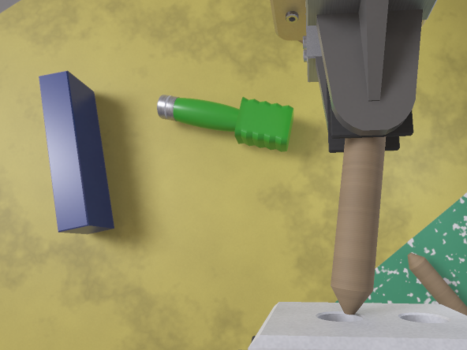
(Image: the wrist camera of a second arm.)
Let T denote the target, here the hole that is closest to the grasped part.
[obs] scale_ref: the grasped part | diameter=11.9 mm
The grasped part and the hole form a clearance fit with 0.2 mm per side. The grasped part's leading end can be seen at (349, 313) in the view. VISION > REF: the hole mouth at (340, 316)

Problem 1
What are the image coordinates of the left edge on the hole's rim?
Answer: (317, 315)
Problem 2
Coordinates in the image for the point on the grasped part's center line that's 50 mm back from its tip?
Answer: (364, 141)
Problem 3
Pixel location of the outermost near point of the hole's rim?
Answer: (339, 321)
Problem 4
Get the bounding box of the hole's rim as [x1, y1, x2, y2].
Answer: [317, 311, 363, 321]
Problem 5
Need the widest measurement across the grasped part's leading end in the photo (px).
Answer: 10 px
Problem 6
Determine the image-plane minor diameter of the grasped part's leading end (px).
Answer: 2 px
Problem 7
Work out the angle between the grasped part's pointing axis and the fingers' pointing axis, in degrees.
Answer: 8°
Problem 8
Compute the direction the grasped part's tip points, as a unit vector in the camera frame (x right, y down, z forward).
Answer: [-0.11, 0.99, -0.12]
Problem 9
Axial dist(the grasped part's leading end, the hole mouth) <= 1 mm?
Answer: yes
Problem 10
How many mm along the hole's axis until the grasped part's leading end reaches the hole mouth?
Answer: 0 mm
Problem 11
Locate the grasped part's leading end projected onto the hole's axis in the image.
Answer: (340, 315)
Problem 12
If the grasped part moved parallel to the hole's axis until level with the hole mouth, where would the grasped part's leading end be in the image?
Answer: (349, 314)
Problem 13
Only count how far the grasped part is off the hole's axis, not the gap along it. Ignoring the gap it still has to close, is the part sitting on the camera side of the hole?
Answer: No
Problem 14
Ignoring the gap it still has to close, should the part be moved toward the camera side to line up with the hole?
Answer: Yes
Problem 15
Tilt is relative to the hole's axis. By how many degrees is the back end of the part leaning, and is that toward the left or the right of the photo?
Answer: 6°, toward the right.
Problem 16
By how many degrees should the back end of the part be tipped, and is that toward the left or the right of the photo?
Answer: 6°, toward the left.
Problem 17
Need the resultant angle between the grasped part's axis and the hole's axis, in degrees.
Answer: 6°
